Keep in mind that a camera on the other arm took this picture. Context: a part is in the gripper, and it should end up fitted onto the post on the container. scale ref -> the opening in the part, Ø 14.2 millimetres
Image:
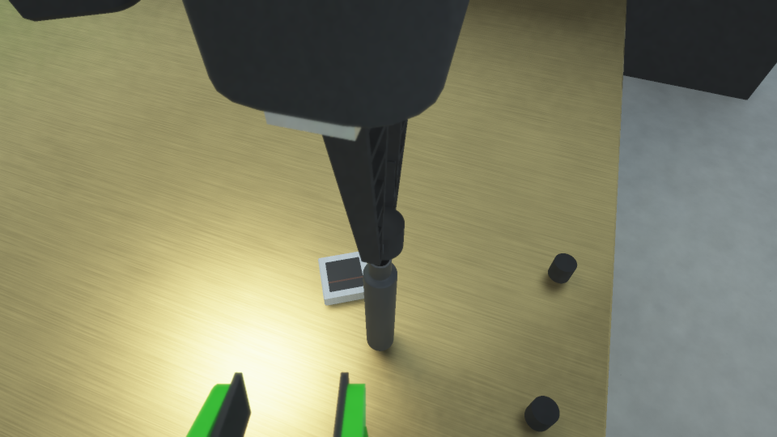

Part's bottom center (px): (384, 244)
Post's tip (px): (380, 258)
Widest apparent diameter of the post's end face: 24 px
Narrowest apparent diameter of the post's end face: 20 px
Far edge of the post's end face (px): (380, 248)
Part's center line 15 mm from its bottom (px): (384, 225)
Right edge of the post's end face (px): (391, 258)
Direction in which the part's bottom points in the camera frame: [0.00, 0.58, 0.81]

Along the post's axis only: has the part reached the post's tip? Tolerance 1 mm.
No
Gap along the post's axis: 29.3 mm
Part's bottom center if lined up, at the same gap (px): (380, 224)
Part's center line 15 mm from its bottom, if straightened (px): (385, 224)
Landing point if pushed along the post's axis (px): (384, 277)

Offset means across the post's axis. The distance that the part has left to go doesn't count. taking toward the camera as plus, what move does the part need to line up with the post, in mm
-11.7 mm
